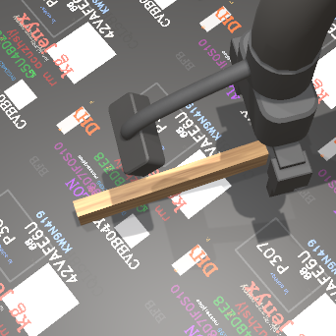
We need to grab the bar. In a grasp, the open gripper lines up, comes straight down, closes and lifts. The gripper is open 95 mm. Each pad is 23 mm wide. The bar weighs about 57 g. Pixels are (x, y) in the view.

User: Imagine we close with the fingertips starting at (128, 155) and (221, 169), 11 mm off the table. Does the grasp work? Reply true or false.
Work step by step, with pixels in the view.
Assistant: Way in: a finger hits the bar at (232, 166).
Answer: false
